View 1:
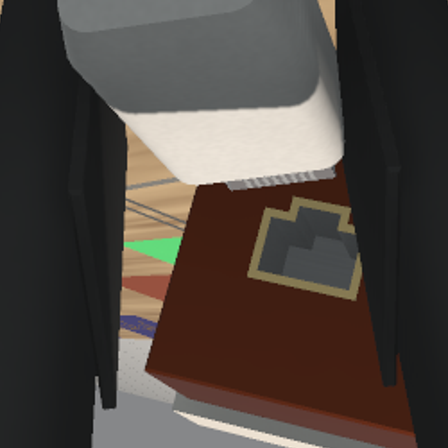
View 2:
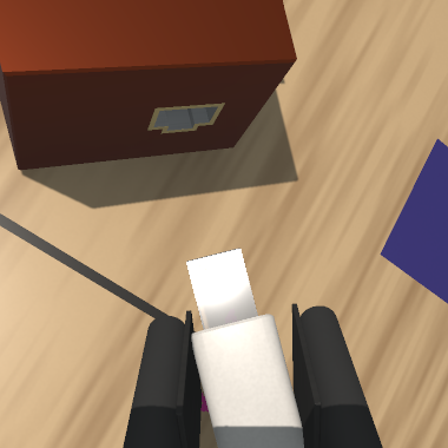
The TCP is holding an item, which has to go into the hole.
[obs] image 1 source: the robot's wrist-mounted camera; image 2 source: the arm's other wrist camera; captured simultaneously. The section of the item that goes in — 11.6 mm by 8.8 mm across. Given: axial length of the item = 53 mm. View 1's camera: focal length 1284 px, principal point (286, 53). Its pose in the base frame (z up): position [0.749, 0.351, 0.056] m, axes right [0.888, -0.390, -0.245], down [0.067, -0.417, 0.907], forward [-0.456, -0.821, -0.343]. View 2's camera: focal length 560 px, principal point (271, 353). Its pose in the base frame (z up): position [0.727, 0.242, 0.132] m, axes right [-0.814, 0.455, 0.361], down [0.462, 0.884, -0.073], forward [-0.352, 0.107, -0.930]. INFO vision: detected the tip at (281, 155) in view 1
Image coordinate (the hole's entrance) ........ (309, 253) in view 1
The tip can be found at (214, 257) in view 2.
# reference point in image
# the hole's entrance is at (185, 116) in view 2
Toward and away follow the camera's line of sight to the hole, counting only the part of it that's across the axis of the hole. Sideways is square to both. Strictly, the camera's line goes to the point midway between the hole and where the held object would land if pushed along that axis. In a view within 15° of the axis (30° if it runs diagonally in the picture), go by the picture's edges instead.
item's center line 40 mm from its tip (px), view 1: (197, 18)
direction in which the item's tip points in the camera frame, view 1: [0.16, 0.35, 0.92]
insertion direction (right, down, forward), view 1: [0.16, 0.39, 0.91]
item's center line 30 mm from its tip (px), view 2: (249, 394)
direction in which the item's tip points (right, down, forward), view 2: [-0.25, -0.97, 0.02]
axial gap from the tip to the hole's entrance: 0.029 m
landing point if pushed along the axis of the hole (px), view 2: (180, 125)
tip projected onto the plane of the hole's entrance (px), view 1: (317, 225)
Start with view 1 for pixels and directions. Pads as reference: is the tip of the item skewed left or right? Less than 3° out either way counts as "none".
right
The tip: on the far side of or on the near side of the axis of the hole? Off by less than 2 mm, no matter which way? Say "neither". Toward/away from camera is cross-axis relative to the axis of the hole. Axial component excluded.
far side
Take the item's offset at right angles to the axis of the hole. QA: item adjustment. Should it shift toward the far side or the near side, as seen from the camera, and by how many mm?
Near side, 3 mm
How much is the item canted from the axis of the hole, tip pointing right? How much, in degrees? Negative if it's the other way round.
1
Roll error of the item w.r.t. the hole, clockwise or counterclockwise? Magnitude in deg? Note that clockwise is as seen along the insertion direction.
counterclockwise, 19°
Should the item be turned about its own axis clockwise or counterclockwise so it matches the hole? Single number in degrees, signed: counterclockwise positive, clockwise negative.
-19
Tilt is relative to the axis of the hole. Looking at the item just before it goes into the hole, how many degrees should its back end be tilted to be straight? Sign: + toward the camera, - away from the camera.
-2°
